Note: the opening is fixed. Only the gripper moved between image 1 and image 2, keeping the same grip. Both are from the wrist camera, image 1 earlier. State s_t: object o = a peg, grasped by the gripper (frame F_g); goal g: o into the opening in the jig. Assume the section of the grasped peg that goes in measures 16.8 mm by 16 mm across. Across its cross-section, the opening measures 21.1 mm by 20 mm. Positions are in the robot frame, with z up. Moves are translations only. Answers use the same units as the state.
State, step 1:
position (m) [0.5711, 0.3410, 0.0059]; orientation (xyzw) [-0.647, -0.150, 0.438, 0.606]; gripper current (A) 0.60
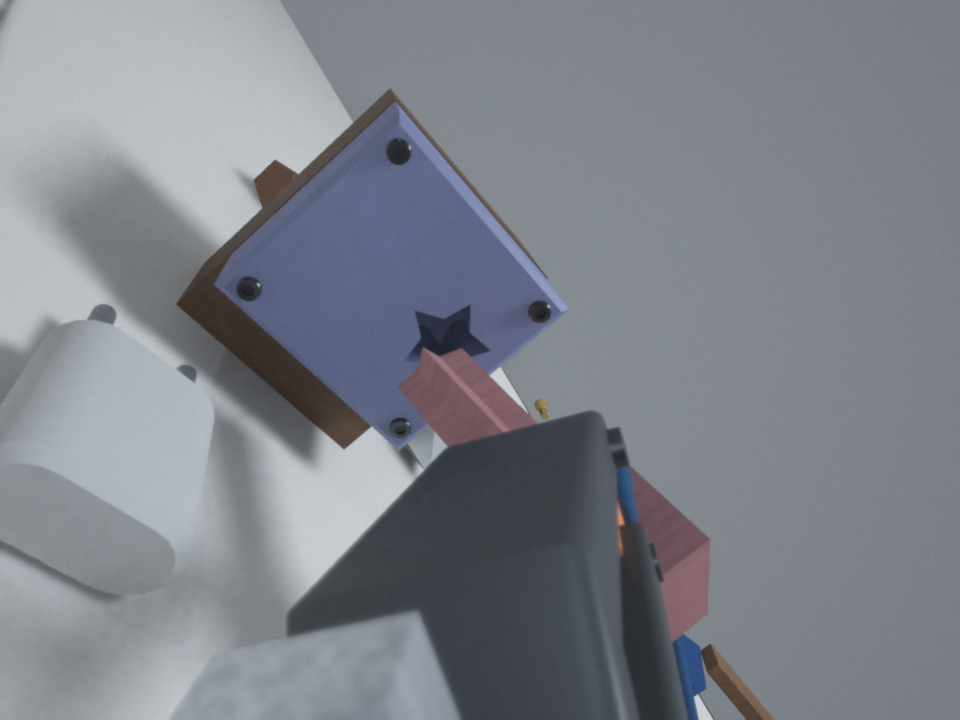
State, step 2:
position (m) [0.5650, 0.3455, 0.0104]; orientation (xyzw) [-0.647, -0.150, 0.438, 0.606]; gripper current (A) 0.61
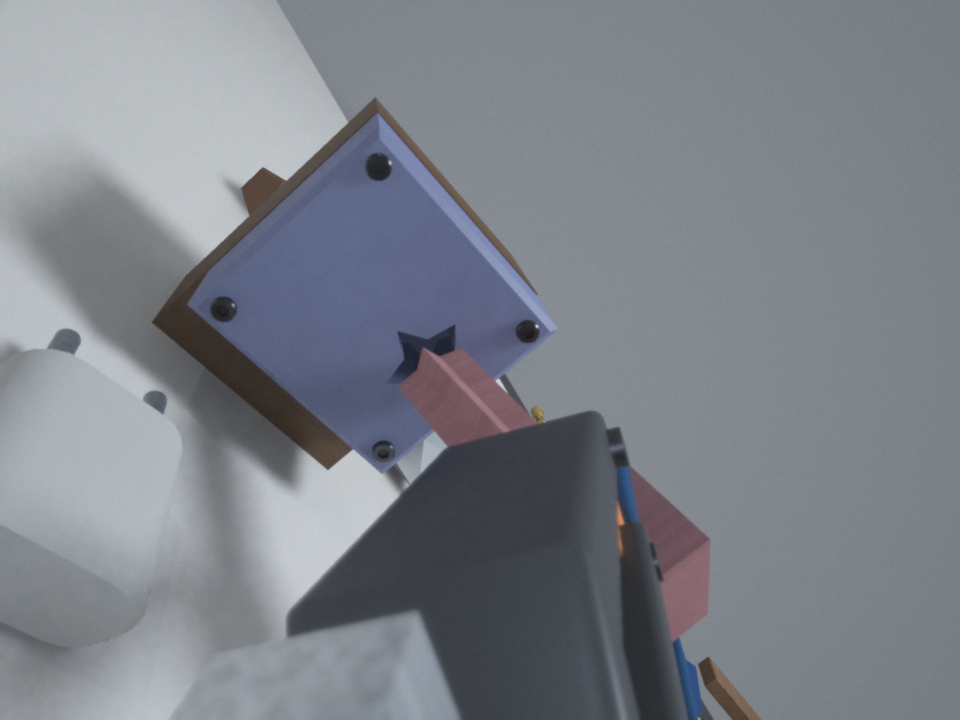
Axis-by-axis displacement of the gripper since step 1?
[-0.0061, 0.0045, 0.0045]
